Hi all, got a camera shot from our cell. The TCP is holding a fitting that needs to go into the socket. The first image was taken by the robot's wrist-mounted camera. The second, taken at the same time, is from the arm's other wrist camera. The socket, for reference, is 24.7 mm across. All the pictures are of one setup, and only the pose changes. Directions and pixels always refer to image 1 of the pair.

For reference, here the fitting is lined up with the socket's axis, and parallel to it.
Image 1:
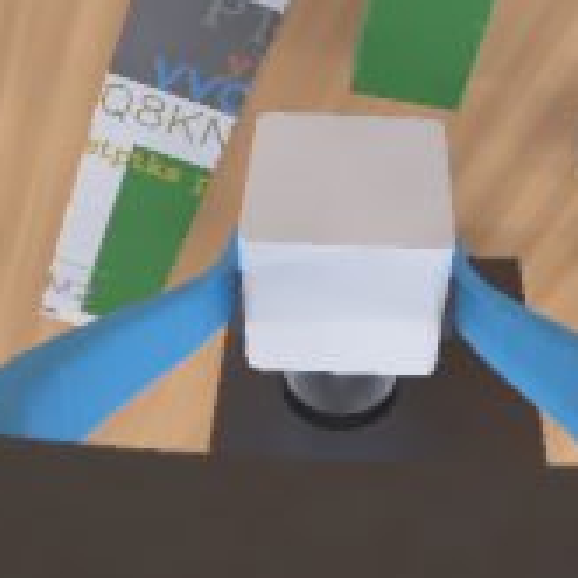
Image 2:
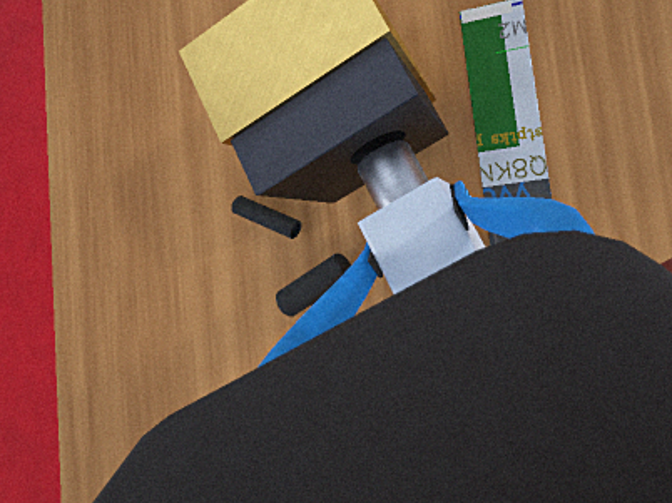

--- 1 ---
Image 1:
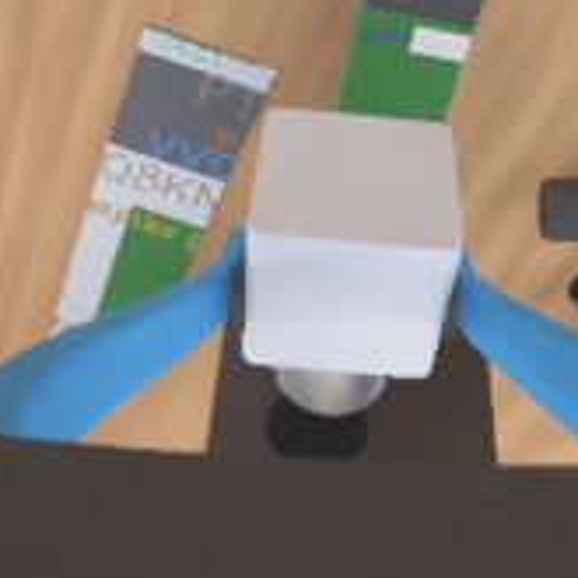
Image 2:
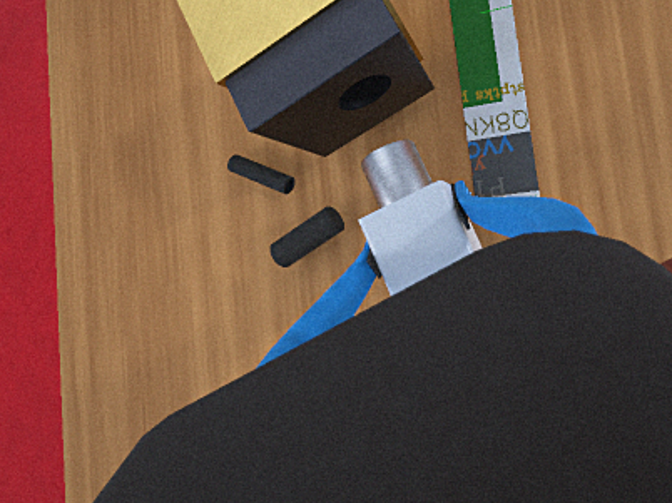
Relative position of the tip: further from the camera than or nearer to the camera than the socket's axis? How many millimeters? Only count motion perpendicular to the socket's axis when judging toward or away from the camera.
nearer, 6.5 mm
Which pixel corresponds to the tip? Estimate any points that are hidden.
[330, 372]
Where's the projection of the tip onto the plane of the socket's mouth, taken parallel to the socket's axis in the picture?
[328, 448]
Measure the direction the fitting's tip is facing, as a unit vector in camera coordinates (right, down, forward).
[-0.09, 0.75, 0.66]

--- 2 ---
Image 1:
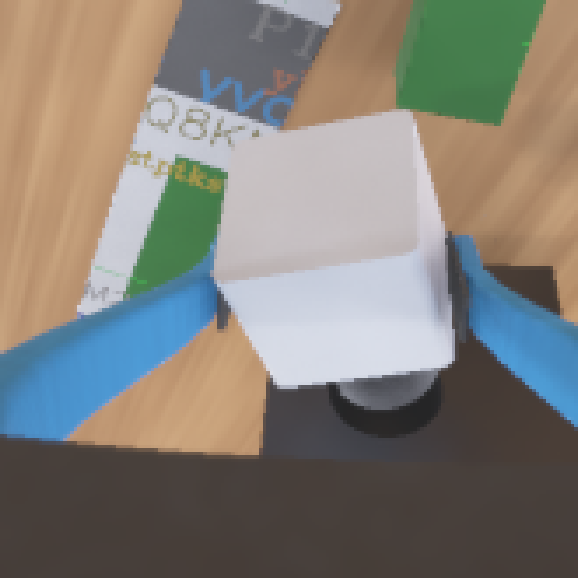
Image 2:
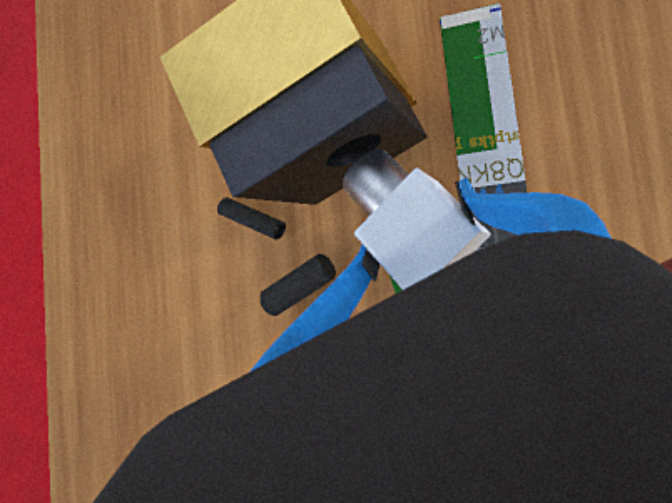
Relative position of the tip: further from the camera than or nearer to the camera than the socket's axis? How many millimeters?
further, 0.1 mm
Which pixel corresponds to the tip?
[388, 364]
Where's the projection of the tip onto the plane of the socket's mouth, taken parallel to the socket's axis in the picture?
[385, 389]
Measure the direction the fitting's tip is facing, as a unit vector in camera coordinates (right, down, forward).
[0.27, 0.67, 0.69]
